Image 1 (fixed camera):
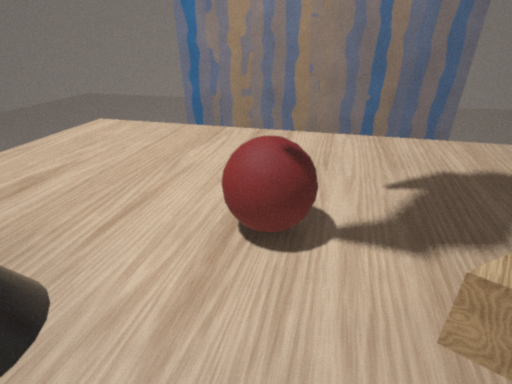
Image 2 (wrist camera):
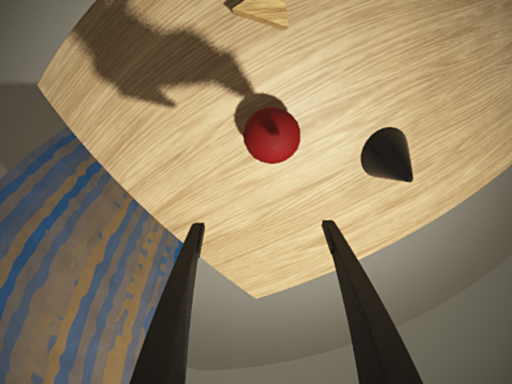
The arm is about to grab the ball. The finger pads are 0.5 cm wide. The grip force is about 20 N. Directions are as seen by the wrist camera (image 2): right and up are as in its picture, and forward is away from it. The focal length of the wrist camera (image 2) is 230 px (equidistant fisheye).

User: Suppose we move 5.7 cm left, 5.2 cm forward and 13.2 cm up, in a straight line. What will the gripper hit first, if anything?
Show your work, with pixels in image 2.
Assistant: Path of the gripper's tip: (264, 224) to (200, 72)
Height above the table: 14.5 cm to 2.5 cm
Nothing is in the way.
Answer: Nothing

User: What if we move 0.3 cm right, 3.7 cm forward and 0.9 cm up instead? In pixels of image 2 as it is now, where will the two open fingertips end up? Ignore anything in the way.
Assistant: (218, 206) and (312, 204)

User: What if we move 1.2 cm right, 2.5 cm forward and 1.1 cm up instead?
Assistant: (228, 205) and (327, 203)

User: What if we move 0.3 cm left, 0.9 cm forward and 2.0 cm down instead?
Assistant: (204, 252) and (312, 250)

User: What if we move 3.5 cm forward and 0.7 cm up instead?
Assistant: (214, 209) and (309, 207)
